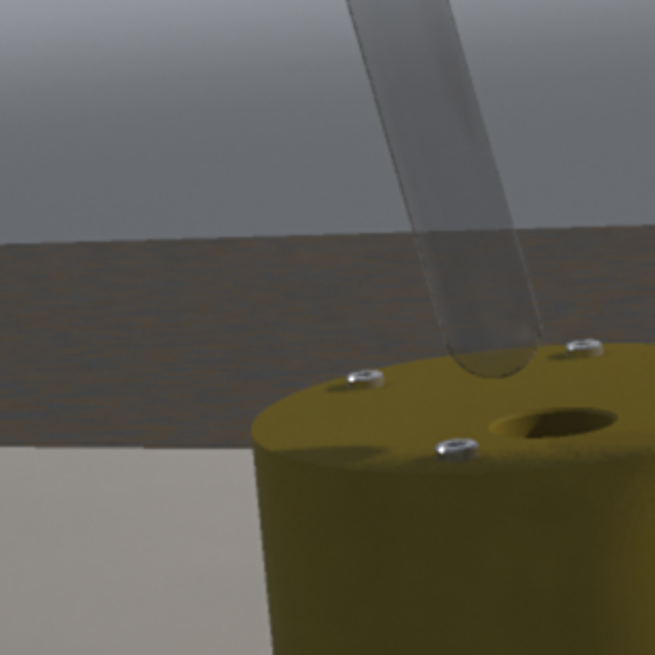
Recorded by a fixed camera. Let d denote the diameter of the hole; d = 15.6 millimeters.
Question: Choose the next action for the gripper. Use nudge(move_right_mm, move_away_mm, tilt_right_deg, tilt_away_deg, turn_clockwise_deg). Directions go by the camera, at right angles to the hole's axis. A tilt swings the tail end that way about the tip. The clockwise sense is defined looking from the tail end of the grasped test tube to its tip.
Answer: nudge(5.4, 6.1, 11, -3, 0)

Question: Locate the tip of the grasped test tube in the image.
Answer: x=505, y=375

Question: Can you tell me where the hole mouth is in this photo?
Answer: x=553, y=422

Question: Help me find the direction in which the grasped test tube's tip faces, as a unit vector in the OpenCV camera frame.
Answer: [0.28, 0.96, 0.03]

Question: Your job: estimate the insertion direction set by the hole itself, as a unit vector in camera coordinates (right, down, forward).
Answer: [0.09, 0.99, 0.10]

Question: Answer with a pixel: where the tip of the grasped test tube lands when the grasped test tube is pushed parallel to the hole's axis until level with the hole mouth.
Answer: x=511, y=436

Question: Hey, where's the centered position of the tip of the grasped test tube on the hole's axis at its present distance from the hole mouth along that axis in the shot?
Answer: x=548, y=362

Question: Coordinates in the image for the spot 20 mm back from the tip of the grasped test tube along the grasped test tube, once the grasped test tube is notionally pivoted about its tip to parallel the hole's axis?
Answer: x=491, y=216
